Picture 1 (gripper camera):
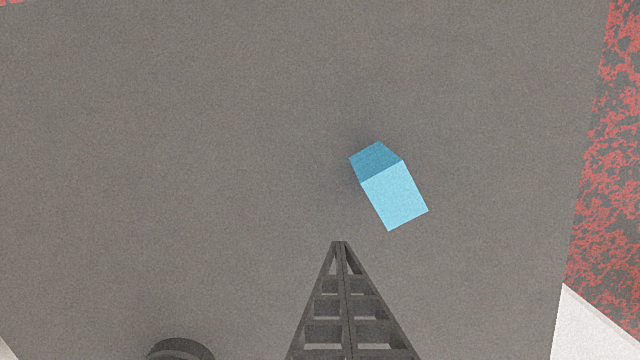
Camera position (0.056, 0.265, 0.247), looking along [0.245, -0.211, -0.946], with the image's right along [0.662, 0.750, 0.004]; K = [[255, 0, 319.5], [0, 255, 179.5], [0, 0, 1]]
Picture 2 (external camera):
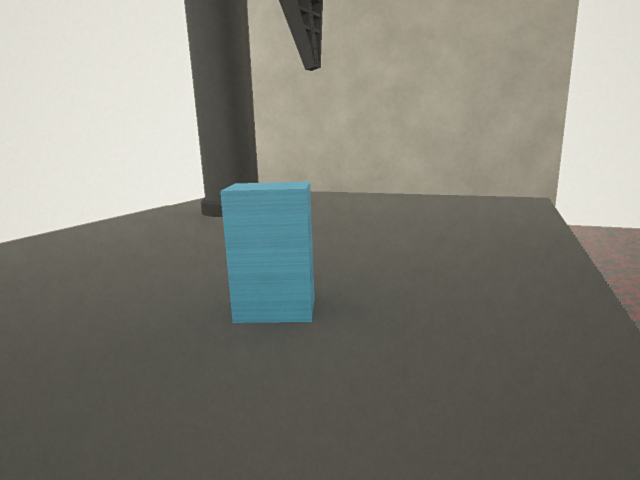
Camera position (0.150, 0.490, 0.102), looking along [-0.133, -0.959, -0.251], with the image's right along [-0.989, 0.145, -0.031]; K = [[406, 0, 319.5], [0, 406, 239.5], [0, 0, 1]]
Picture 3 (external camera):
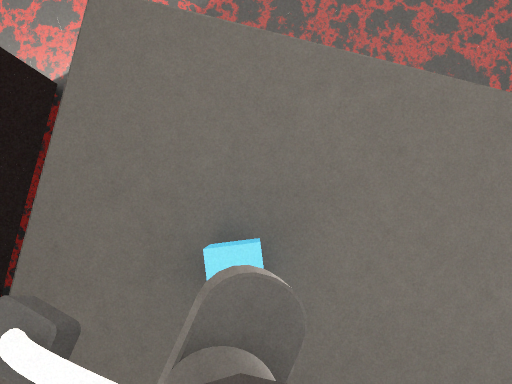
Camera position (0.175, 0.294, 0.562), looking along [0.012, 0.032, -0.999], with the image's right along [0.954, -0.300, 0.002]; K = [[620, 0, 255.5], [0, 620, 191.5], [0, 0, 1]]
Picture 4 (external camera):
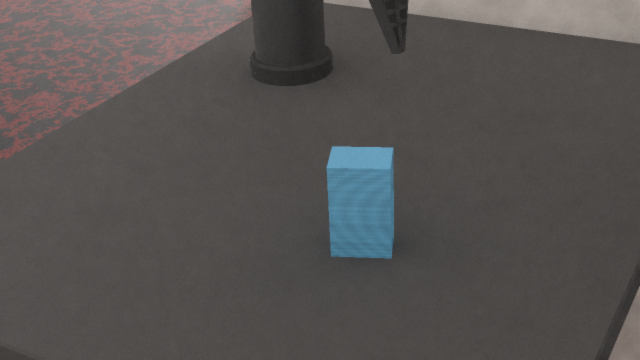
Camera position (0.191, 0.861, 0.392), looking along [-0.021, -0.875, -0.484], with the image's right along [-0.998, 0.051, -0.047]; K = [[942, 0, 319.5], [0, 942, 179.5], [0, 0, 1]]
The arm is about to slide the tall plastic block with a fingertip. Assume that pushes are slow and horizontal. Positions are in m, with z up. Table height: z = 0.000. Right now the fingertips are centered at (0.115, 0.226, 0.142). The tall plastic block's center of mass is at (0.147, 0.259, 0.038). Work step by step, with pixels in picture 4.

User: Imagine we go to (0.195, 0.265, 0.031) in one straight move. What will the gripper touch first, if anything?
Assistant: Path of the gripper's tip: (398, 52) to (298, 218)
Height above the table: 0.142 m to 0.031 m
After 0.085 m, a finger hits the tall plastic block at (333, 151).
Answer: The tall plastic block
